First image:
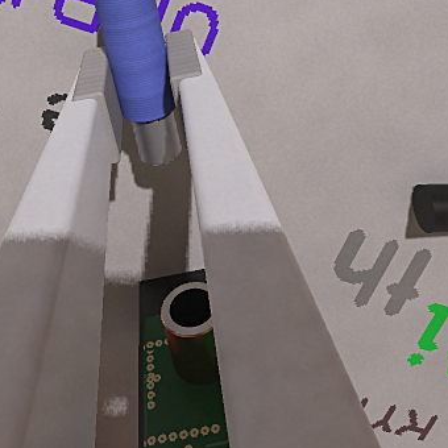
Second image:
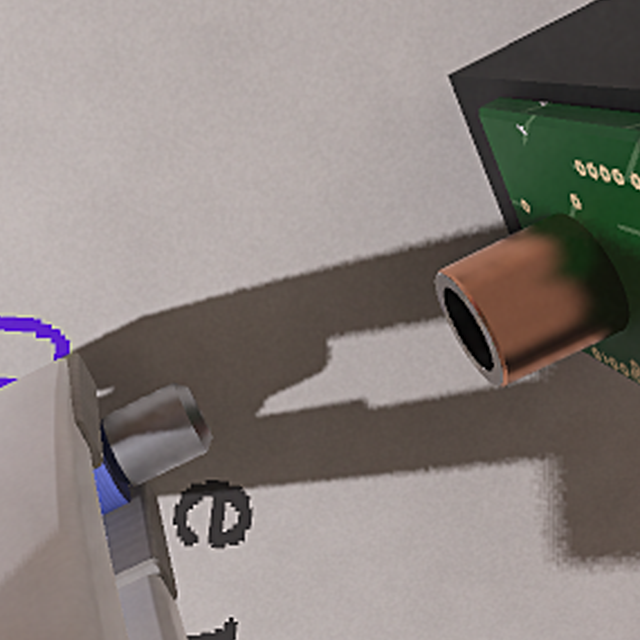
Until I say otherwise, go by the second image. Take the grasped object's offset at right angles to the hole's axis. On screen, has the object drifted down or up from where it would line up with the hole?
Up
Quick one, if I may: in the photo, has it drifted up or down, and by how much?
Up, 5.2 mm
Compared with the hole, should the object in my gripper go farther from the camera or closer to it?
It should go closer to the camera.
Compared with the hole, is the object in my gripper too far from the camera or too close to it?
It's too far from the camera.
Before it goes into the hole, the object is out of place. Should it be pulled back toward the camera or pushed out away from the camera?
Pulled back
